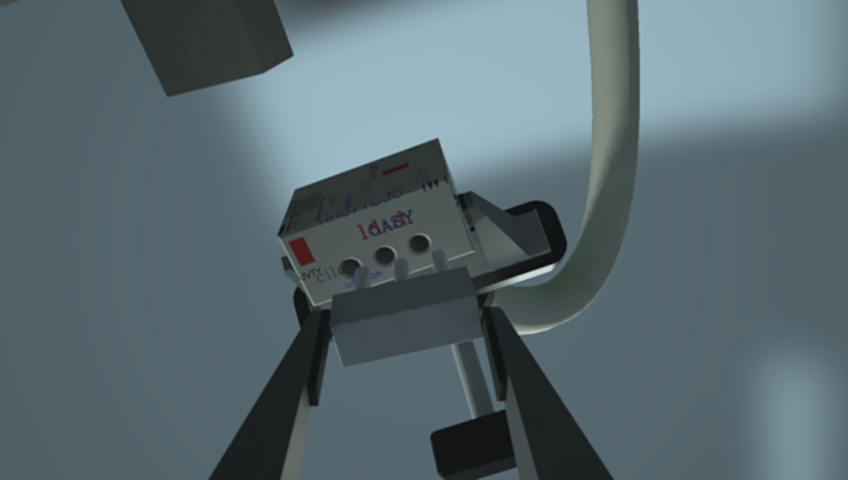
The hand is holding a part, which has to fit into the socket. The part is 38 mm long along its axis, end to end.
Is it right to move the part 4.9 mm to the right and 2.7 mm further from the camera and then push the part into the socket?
No. That move goes the wrong way. Roll the part 8° anticlockwise, as seen from its tail end. Move the part 4.9 mm to the left and 2.7 mm further from the camera. Then guide it straight in.
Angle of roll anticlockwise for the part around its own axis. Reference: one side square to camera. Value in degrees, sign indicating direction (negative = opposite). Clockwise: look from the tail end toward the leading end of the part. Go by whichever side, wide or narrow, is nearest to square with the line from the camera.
+7
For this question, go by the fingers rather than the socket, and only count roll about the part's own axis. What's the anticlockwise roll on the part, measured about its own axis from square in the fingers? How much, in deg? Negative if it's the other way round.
+11
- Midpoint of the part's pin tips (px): (400, 264)
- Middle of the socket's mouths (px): (384, 256)
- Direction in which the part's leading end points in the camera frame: [-0.08, -0.41, 0.91]
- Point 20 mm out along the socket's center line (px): (384, 287)
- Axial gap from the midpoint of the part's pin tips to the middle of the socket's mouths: 11.2 mm
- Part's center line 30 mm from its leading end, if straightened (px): (403, 318)
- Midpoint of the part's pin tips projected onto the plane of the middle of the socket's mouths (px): (399, 248)
